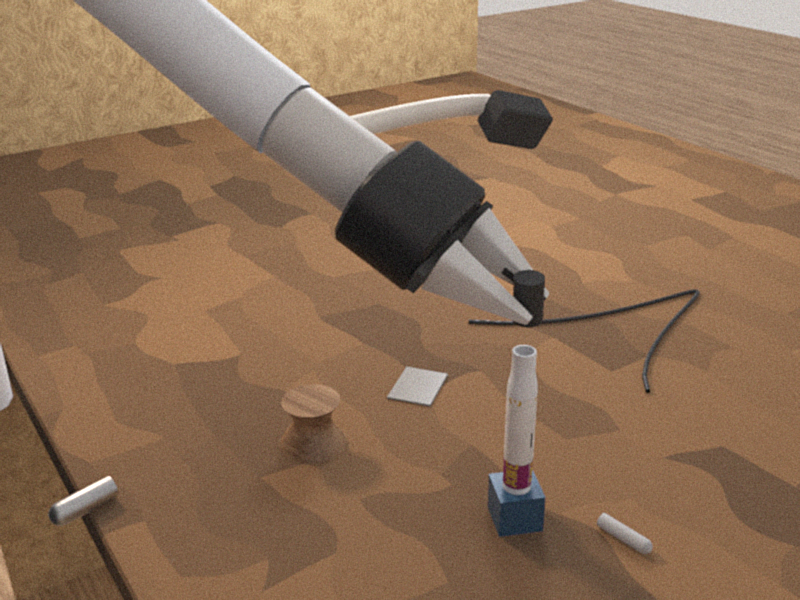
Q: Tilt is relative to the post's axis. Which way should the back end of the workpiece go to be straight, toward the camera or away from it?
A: Away from the camera, by 4°.
